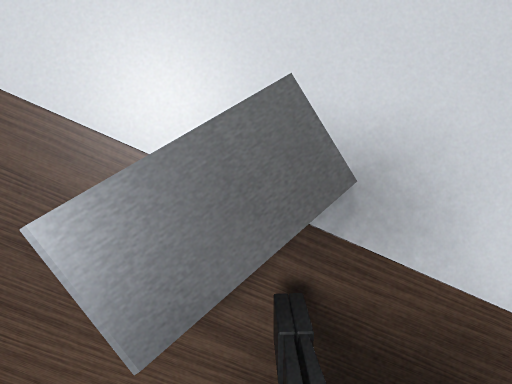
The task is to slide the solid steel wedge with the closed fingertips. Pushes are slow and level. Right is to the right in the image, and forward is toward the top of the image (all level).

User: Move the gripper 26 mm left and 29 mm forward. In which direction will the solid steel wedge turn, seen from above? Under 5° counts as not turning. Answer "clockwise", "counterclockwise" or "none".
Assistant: none

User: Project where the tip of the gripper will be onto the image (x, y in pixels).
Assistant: (215, 241)

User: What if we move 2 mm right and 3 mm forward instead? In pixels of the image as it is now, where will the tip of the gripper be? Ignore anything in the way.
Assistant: (294, 308)
